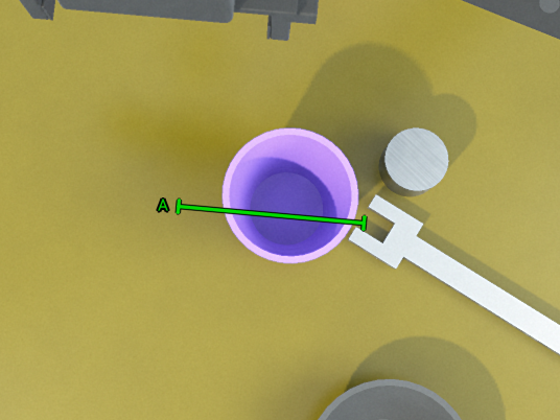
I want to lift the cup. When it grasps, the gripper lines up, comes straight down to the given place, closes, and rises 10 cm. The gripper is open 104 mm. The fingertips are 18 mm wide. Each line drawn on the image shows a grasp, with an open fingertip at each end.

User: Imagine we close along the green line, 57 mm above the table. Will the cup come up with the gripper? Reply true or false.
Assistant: true
